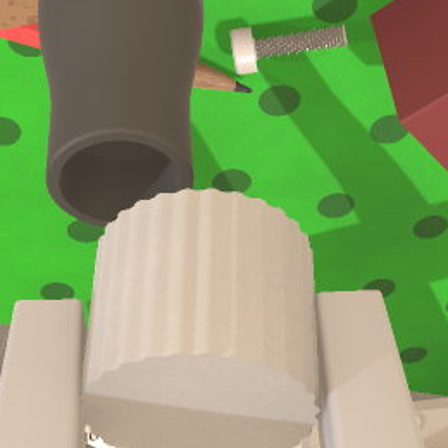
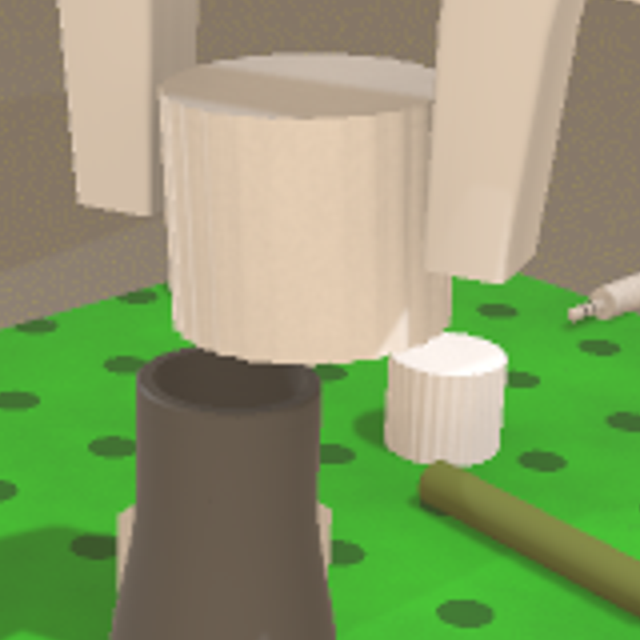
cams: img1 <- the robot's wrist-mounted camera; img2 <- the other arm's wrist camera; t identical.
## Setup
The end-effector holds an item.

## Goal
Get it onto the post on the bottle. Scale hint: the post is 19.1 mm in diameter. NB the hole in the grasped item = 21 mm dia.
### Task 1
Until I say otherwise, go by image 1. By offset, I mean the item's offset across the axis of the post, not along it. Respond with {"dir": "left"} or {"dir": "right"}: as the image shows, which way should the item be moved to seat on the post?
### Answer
{"dir": "left"}
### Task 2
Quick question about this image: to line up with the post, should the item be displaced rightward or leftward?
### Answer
It should be displaced leftward.
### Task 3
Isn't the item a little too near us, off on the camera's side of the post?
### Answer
No
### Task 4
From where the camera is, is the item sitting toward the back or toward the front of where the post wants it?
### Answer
back
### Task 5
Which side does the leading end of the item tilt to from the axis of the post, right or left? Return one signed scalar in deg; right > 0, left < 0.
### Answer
4.2
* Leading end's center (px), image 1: x=204, y=260
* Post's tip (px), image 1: x=119, y=183
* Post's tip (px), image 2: x=229, y=377
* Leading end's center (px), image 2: x=312, y=316
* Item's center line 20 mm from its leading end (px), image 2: x=307, y=107
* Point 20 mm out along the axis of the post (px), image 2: x=233, y=186
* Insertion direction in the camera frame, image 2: [-0.07, 0.87, 0.50]
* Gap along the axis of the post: 9.9 mm
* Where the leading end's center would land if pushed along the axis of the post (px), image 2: x=308, y=411
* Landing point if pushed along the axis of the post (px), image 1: x=200, y=200
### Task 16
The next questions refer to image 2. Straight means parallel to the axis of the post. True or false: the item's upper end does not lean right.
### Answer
true
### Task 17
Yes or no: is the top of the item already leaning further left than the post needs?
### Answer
yes
